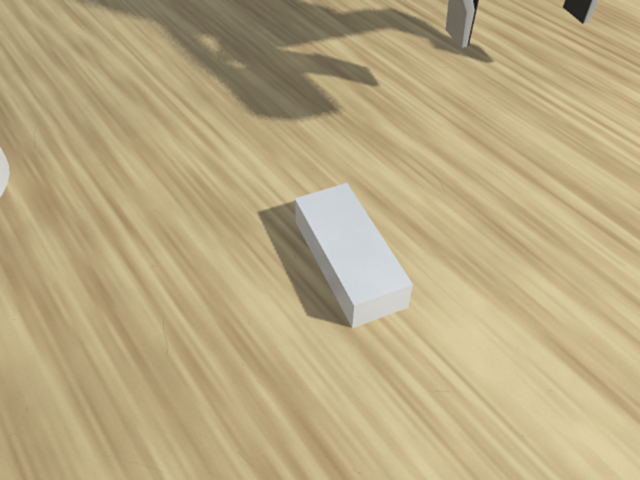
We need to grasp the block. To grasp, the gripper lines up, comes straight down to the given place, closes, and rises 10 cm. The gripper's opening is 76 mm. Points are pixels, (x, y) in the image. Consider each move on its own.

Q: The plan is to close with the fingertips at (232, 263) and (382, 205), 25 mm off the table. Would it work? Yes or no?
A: No

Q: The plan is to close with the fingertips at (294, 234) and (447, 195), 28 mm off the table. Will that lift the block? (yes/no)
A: no

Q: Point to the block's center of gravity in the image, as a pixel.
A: (349, 251)
